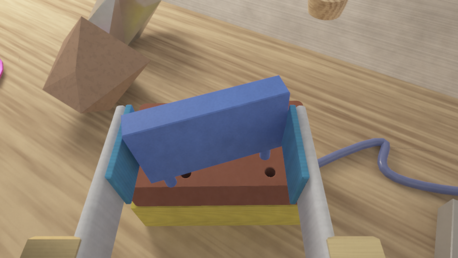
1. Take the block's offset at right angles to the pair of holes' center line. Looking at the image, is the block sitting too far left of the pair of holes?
Yes
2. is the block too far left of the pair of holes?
yes
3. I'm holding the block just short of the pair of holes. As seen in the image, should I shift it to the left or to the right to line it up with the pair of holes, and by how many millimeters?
To the right, 4 mm
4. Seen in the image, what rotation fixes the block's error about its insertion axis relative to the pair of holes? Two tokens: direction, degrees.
clockwise 16
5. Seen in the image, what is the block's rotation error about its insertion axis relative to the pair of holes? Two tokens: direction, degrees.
anticlockwise 16
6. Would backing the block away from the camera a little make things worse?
No
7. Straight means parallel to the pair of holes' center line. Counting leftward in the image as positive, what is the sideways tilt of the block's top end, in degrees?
3°
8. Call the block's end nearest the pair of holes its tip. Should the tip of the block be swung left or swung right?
It should be swung left.
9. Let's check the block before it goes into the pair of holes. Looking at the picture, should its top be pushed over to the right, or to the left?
Right
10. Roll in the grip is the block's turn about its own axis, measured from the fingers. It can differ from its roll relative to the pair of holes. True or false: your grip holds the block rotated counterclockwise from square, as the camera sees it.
True
